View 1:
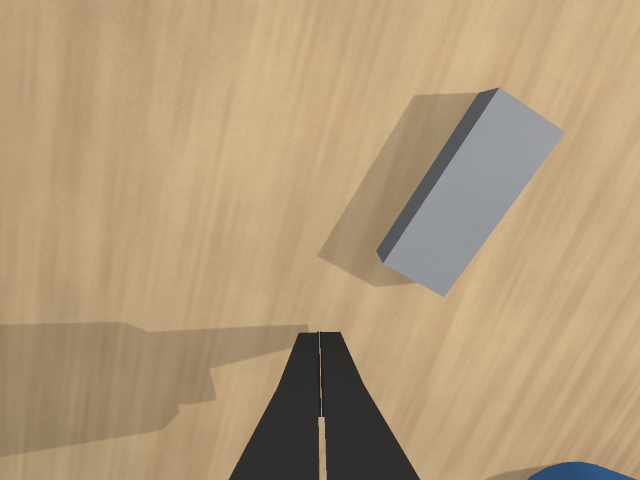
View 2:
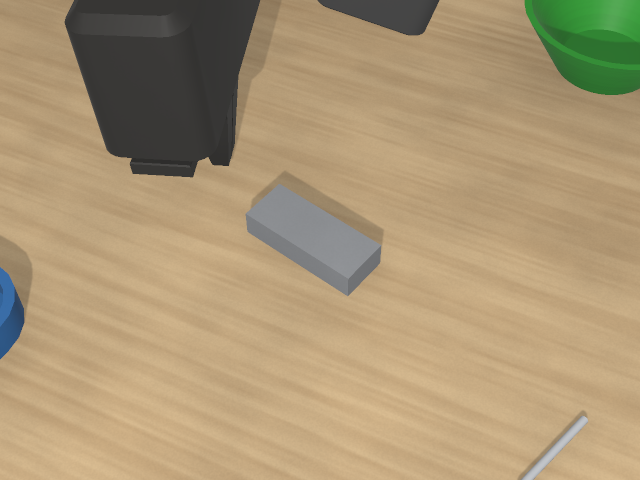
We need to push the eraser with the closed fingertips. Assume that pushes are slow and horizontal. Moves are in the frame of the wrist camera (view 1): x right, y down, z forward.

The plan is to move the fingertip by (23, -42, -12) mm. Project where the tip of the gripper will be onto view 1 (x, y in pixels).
(400, 205)

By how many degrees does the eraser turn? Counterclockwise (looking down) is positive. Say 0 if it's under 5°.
-17

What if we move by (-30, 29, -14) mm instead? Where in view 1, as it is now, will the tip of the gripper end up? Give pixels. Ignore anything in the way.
(213, 456)
